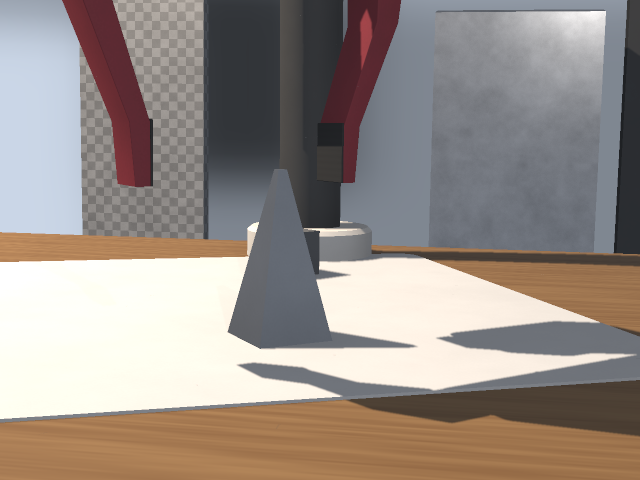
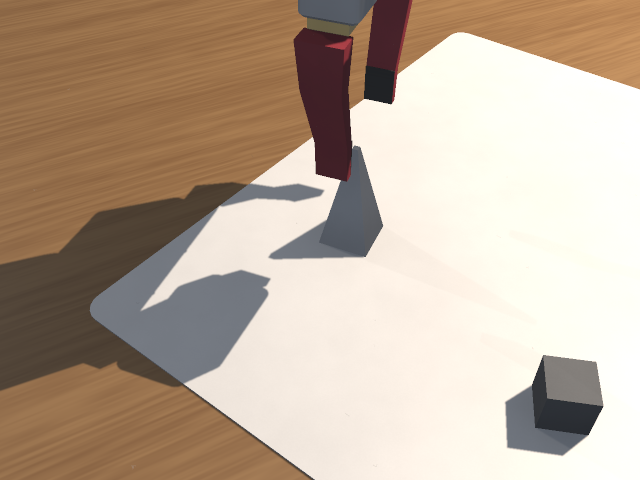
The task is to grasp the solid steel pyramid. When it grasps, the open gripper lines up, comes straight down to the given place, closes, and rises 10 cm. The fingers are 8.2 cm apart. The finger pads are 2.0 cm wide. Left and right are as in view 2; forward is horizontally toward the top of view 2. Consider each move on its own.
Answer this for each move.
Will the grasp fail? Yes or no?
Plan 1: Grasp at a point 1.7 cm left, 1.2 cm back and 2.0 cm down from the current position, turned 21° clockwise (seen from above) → Yes
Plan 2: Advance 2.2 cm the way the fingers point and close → No
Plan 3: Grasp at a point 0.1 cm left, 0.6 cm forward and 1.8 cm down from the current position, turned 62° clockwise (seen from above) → Yes
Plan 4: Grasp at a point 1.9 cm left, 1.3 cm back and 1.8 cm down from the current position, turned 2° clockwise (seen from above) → Yes
